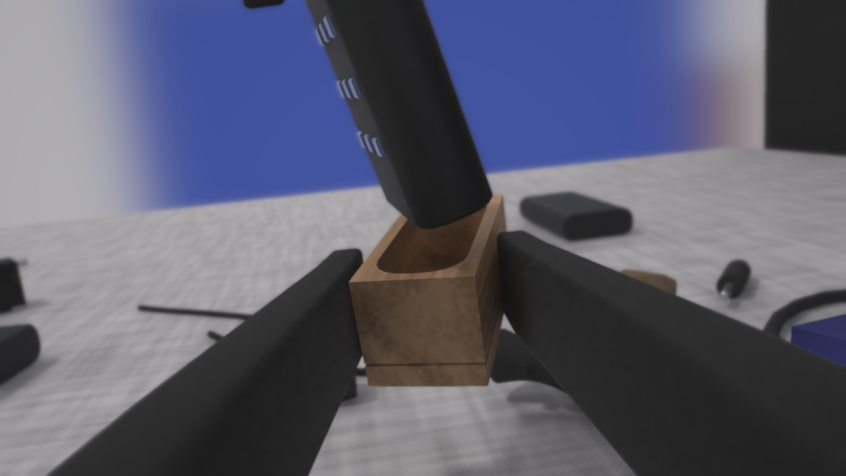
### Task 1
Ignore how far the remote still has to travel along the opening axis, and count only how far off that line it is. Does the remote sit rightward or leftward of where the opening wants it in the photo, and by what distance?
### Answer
Rightward, 1 mm
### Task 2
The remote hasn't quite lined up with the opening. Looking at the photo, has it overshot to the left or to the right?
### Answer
It has overshot to the right.
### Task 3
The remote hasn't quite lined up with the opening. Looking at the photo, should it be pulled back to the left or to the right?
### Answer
It should be pulled back to the left.
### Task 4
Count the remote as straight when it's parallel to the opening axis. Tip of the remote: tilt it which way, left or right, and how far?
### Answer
12.8° to the left
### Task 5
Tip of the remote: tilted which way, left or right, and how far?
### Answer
12.8° to the right
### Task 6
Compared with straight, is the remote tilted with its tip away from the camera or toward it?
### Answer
It's tilted with its tip toward the camera.
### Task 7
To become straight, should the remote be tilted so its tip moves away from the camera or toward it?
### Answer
It should be tilted so its tip moves away from the camera.
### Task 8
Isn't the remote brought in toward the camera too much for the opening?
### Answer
Yes
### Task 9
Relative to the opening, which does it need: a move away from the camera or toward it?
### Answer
away
